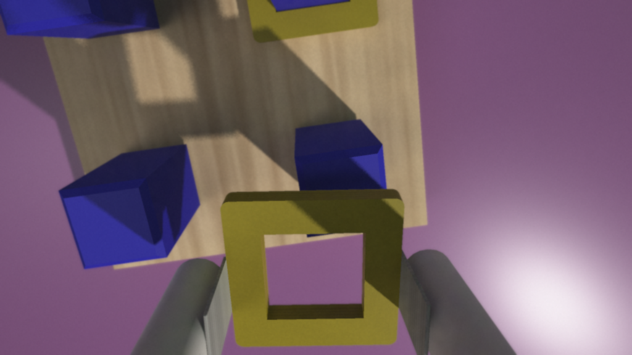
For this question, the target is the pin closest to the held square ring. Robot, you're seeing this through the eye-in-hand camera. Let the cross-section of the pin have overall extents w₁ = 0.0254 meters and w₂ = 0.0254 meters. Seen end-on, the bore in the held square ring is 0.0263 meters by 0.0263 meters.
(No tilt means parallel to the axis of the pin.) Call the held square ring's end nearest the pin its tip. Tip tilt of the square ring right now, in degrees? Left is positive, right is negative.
-3.2°

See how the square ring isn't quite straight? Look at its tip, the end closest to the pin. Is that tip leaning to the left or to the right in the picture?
Right

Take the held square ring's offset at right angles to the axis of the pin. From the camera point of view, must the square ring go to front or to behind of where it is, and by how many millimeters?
To front, 14.7 mm

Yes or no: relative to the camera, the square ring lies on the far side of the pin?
Yes

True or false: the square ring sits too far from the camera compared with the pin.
True

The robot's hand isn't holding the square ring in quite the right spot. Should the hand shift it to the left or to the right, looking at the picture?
It should shift it to the right.

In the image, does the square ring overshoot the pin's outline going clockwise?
Yes.

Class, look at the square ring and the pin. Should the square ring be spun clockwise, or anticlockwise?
anticlockwise

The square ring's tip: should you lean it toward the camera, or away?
away
